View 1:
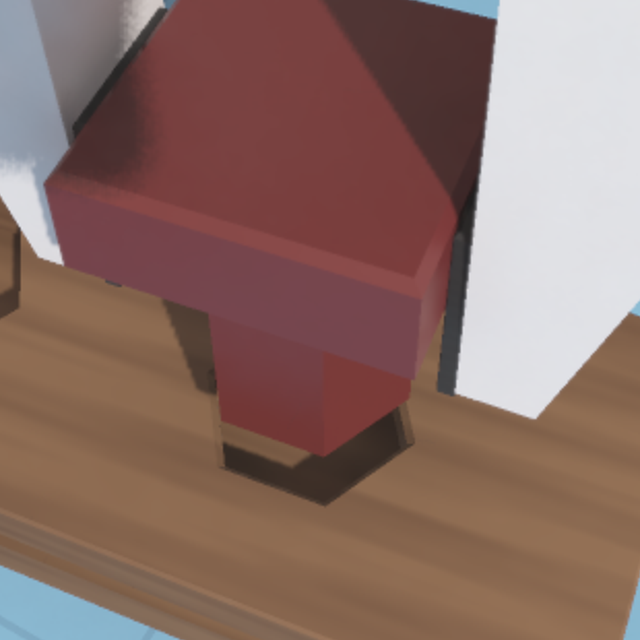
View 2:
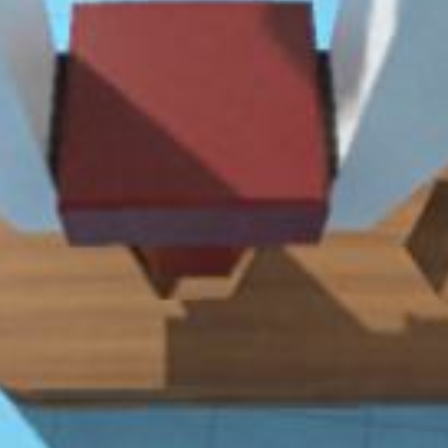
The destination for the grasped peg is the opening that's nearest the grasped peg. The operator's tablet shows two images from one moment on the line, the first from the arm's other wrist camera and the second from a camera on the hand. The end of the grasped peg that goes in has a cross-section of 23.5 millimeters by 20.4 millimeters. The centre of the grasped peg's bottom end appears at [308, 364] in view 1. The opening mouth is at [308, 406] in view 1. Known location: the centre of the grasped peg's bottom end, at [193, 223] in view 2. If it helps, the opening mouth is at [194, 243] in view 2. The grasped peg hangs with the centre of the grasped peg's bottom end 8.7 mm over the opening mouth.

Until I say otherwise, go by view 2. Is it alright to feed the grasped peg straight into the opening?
Yes. It's lined up and straight, so slide it straight in.
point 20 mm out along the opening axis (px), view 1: [306, 301]
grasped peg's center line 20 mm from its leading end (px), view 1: [305, 248]
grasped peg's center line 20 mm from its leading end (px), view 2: [193, 167]
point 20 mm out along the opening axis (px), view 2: [194, 194]
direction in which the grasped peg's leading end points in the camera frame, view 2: [-0.01, 0.18, 0.98]
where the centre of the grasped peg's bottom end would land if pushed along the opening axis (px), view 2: [194, 243]
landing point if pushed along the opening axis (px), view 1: [309, 407]
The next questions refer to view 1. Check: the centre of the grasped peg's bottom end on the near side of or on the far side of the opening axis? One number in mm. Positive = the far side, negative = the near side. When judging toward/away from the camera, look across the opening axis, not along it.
-0.1
